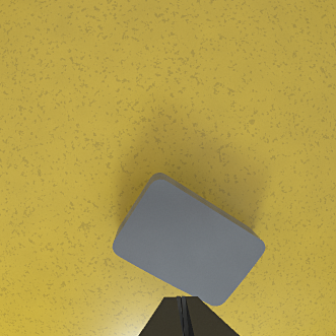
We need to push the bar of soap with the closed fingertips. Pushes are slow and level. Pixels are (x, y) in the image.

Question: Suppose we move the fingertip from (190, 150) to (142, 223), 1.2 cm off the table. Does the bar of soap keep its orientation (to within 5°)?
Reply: No.
